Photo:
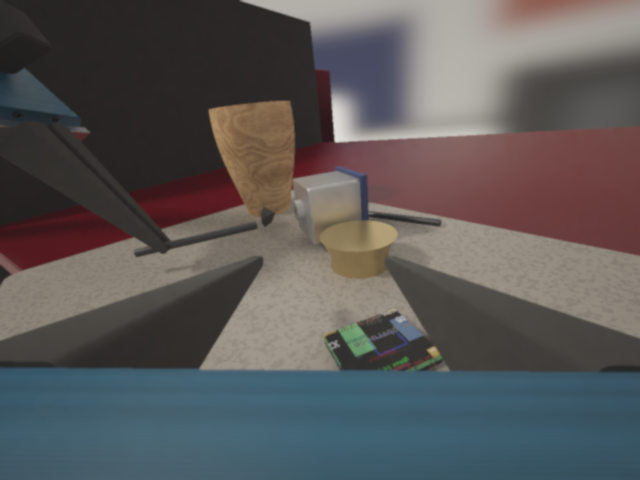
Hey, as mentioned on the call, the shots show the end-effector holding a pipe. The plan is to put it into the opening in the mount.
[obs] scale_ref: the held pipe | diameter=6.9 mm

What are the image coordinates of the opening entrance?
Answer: (295, 210)

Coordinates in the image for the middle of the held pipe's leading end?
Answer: (256, 225)

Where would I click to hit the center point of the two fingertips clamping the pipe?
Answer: (169, 249)

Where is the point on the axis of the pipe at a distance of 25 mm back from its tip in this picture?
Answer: (227, 231)

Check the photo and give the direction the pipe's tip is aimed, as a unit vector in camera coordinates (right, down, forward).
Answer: [0.97, -0.24, 0.10]

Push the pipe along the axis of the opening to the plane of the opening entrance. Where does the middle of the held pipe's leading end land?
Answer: (296, 216)

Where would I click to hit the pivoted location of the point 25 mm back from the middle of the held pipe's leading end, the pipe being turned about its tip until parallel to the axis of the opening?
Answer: (226, 231)

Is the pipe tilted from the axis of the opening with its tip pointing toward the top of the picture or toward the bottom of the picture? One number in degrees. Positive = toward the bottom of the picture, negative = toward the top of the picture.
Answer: -1

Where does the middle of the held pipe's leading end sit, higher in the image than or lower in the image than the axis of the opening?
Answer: lower

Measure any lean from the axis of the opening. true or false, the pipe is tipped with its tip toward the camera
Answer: true

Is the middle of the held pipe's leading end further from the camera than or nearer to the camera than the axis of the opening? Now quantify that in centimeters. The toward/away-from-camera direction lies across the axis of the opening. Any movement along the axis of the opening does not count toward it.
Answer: Hard to tell from this view: somewhere between 0.7 cm nearer and 1.1 cm further. I'd look again from closer, or from another side.
